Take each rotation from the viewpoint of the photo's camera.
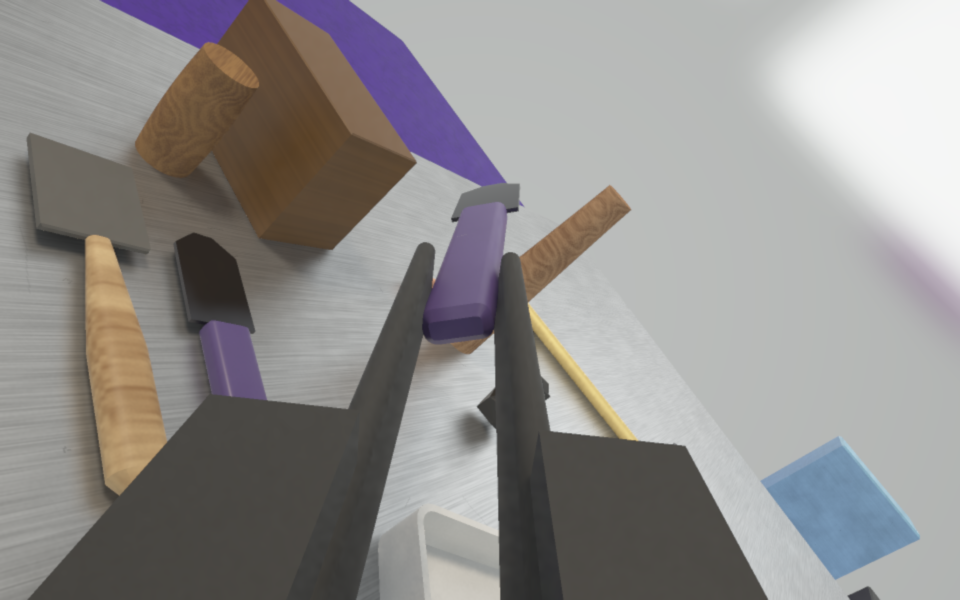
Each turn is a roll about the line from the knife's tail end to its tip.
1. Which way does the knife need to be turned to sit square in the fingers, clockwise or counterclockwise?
clockwise
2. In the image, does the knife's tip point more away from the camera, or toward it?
away
